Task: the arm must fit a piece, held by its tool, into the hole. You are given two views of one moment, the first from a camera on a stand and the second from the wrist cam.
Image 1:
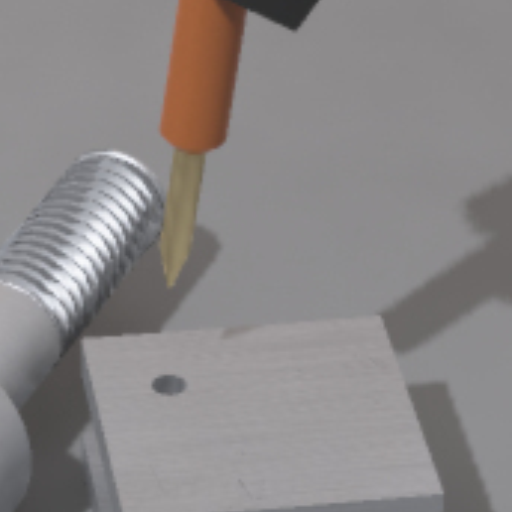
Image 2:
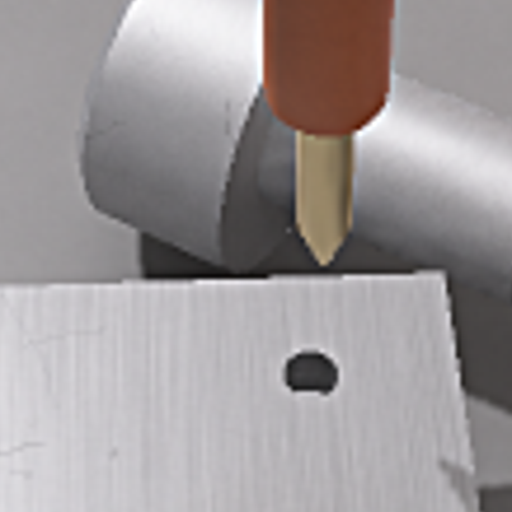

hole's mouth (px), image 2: (311, 374)
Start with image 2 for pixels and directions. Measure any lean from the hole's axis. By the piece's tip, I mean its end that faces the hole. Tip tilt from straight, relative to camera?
7° away from the camera.
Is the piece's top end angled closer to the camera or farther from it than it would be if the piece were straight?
It's angled closer to the camera.
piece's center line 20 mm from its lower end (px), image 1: (185, 180)
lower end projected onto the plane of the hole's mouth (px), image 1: (168, 382)
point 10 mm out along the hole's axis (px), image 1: (169, 333)
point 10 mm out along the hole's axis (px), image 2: (314, 315)
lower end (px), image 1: (169, 286)
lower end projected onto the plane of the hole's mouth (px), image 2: (316, 373)
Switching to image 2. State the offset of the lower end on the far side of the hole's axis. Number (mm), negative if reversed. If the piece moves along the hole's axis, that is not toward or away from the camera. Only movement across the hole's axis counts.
0.2
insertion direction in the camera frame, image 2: [0.00, 0.74, 0.68]
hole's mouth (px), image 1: (169, 385)
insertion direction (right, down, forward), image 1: [-0.05, 0.83, 0.56]
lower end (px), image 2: (323, 262)
